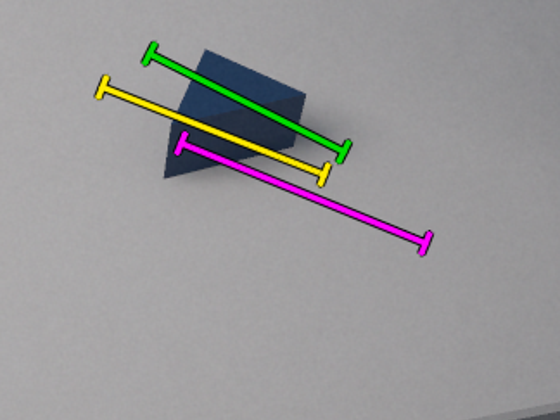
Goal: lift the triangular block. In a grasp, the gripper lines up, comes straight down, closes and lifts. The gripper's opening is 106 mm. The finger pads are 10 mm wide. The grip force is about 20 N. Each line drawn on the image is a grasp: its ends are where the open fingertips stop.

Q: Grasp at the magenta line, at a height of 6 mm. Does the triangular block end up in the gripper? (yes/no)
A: no
